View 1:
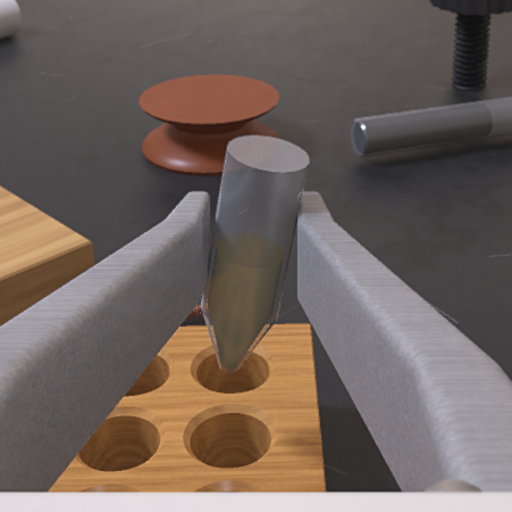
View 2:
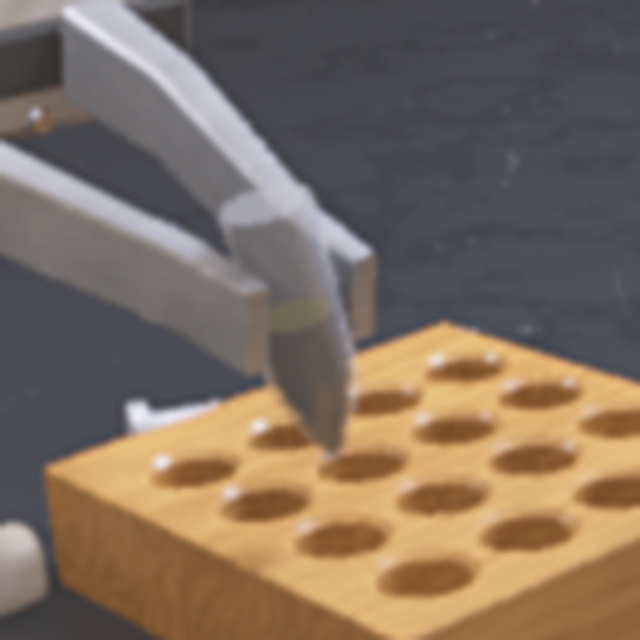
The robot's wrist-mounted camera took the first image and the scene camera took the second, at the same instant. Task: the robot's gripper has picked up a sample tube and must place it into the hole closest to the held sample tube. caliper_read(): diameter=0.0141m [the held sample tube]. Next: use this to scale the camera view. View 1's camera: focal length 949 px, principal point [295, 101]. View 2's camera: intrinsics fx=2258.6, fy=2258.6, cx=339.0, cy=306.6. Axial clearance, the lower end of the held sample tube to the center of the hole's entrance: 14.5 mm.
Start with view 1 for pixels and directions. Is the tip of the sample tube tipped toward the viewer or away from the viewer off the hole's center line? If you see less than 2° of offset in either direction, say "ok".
ok
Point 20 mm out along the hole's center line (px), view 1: [227, 344]
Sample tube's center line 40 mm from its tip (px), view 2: [271, 226]
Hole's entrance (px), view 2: [339, 535]
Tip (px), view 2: [334, 453]

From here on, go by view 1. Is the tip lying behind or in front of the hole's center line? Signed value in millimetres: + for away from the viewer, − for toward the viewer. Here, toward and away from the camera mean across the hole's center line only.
1

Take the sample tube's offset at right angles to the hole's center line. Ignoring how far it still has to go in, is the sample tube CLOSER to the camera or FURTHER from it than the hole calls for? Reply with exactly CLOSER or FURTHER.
FURTHER
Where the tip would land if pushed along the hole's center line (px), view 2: [343, 536]
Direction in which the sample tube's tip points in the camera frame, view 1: [-0.18, 0.92, 0.35]
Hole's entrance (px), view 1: [230, 434]
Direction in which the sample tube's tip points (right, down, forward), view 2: [0.24, 0.88, 0.41]
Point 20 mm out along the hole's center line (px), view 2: [328, 419]
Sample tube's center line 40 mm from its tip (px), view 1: [264, 173]
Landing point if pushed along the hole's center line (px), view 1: [230, 431]

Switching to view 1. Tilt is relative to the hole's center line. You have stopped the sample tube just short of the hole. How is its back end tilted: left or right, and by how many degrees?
Right, 10°
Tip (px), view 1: [228, 366]
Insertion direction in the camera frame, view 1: [0.00, 0.94, 0.35]

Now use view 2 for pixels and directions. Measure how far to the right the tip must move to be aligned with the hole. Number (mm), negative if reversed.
-1

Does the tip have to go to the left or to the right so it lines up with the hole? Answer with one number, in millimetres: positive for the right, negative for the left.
-1
